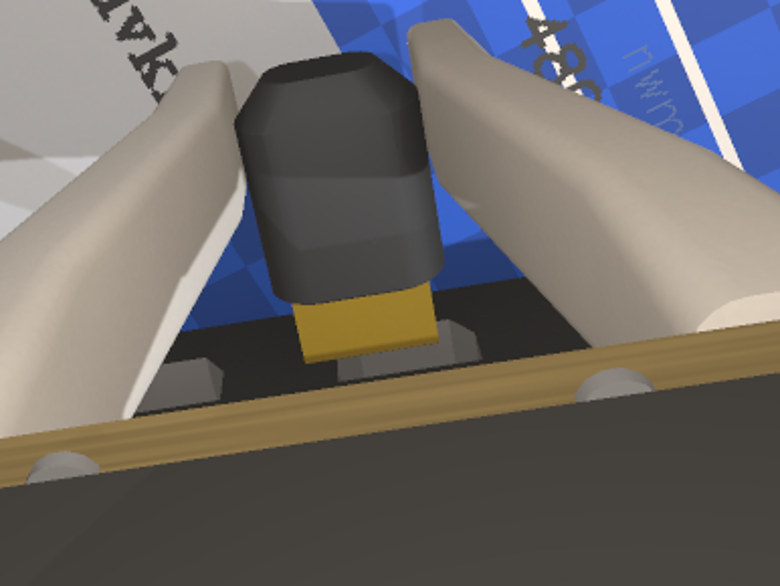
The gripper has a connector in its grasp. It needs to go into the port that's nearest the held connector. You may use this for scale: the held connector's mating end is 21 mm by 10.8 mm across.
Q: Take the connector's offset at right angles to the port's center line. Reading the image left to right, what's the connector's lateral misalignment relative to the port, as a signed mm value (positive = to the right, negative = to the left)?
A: -5 mm

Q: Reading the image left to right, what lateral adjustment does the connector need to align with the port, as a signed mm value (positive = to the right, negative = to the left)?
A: +5 mm

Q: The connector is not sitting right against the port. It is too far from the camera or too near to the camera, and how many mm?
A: Too far from the camera, by 5 mm.

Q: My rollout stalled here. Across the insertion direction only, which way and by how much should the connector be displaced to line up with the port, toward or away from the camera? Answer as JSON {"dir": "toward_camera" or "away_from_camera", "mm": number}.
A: {"dir": "toward_camera", "mm": 5}

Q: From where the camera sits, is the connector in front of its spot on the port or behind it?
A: behind
